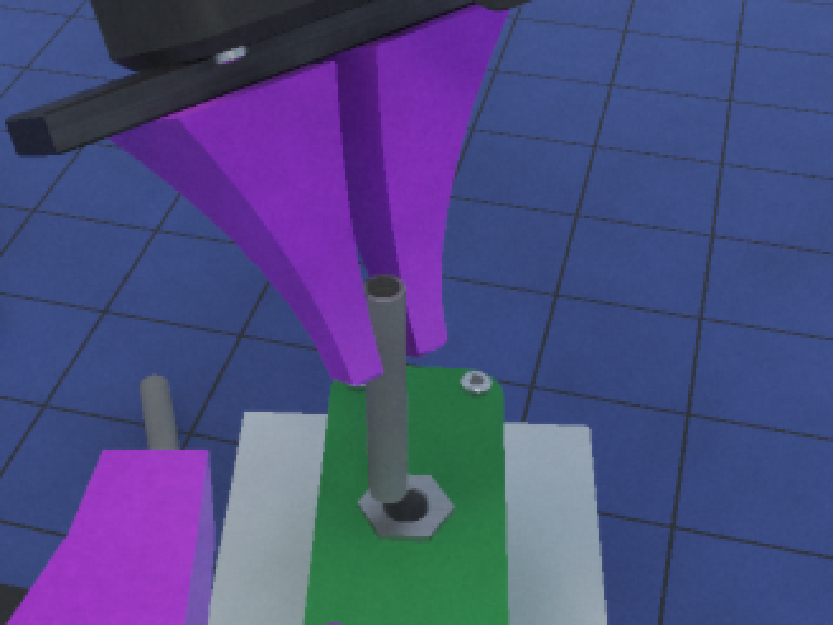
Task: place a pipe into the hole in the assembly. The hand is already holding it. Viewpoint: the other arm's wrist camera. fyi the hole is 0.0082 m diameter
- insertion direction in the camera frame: [0.01, 0.74, 0.67]
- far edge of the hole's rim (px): (406, 488)
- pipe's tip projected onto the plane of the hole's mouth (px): (388, 505)

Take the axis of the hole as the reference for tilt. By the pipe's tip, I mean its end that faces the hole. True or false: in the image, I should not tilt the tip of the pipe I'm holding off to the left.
False

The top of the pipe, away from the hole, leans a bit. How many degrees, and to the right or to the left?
2° to the left
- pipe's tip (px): (388, 489)
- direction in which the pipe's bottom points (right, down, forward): [0.05, 0.74, 0.68]
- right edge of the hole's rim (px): (428, 505)
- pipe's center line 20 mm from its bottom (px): (386, 407)
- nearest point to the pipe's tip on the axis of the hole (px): (406, 487)
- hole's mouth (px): (405, 504)
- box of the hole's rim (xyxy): [383, 488, 428, 520]
